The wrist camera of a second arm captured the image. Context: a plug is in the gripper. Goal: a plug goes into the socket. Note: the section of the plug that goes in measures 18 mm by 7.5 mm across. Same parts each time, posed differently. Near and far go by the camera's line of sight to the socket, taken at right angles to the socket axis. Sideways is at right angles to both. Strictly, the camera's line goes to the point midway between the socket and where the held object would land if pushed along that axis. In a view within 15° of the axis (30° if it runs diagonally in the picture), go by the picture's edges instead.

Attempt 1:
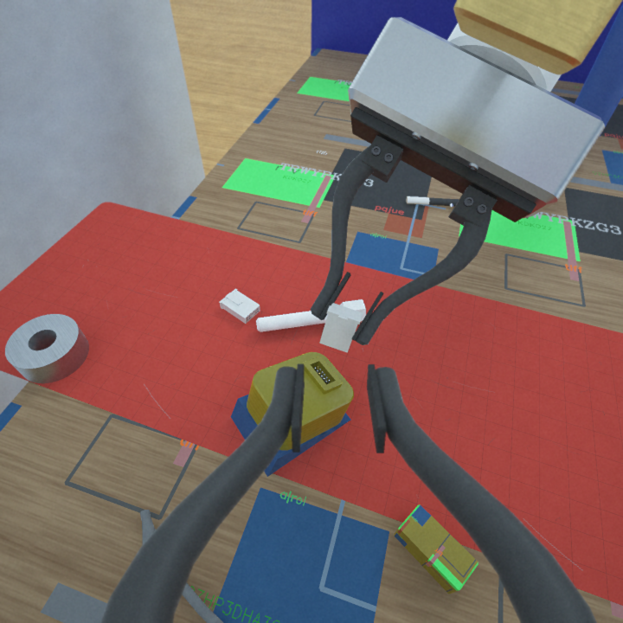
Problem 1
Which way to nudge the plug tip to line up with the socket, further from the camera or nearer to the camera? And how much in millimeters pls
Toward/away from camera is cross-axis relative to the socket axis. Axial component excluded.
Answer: 0.0 mm
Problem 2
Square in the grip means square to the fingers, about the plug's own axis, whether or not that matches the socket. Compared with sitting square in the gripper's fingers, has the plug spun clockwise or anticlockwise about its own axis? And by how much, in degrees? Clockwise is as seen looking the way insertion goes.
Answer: 11 degrees anticlockwise

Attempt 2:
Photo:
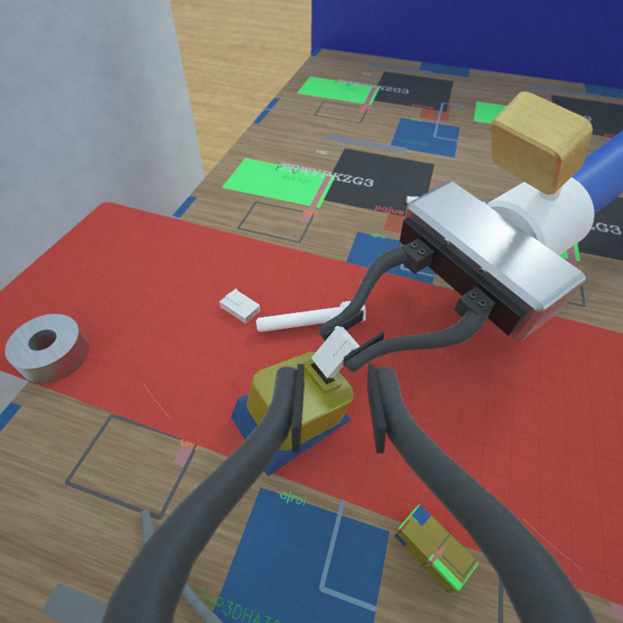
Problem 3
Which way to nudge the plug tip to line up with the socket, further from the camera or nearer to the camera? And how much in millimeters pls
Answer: 1.5 mm nearer
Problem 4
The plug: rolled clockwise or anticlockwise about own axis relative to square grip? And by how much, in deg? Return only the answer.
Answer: 0 degrees

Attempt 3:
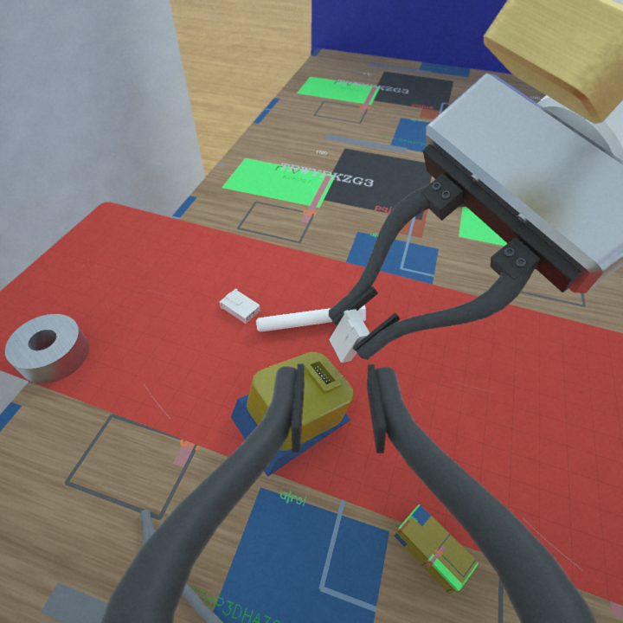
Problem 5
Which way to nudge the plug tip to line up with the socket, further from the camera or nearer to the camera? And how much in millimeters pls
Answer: 3.2 mm nearer
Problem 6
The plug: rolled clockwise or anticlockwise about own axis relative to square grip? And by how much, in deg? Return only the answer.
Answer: 11 degrees clockwise

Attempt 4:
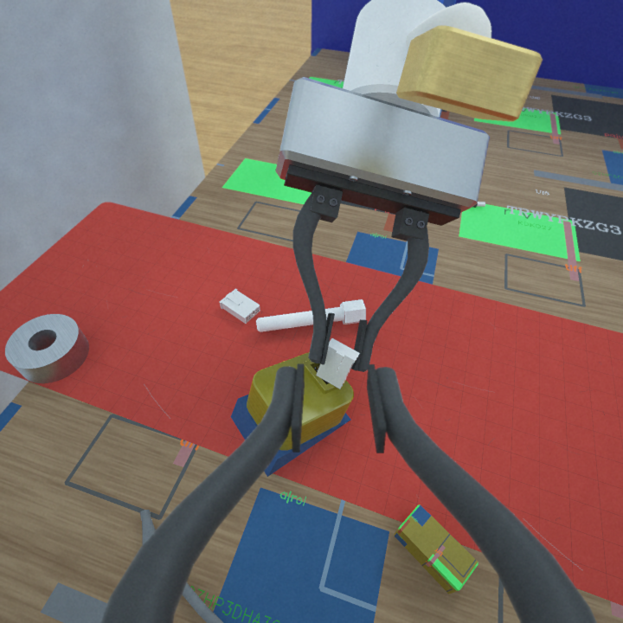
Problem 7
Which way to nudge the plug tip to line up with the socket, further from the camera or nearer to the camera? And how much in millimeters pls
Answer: 2.8 mm further
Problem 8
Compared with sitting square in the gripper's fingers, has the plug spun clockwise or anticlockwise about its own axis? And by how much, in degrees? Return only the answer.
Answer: 27 degrees clockwise

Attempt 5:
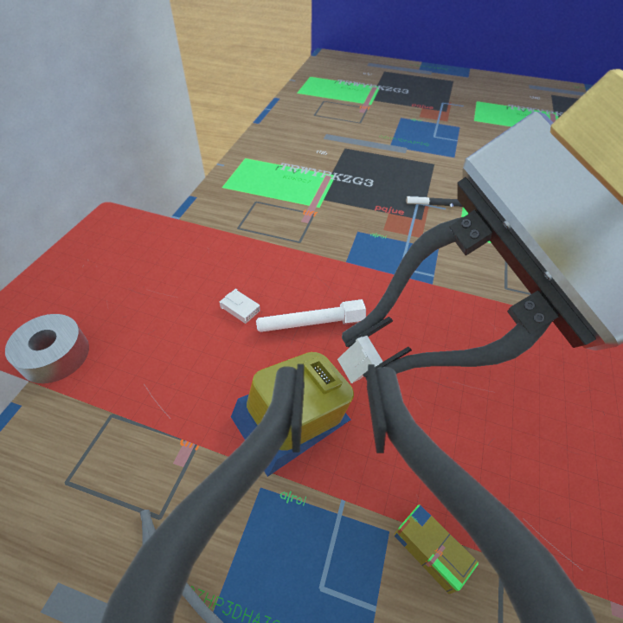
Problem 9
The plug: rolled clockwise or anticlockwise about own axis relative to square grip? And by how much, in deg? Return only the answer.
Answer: 0 degrees

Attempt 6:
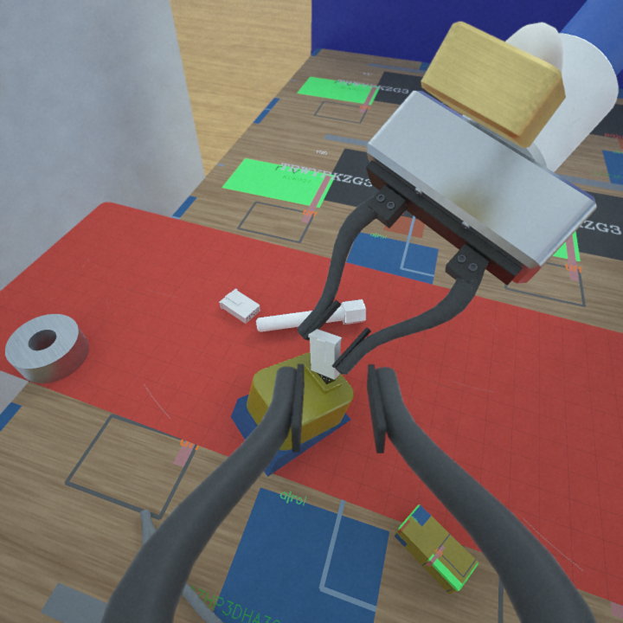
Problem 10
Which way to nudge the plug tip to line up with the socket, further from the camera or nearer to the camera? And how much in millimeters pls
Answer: 1.5 mm further
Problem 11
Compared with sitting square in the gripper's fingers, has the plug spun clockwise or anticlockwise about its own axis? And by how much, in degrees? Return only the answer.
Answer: 7 degrees anticlockwise
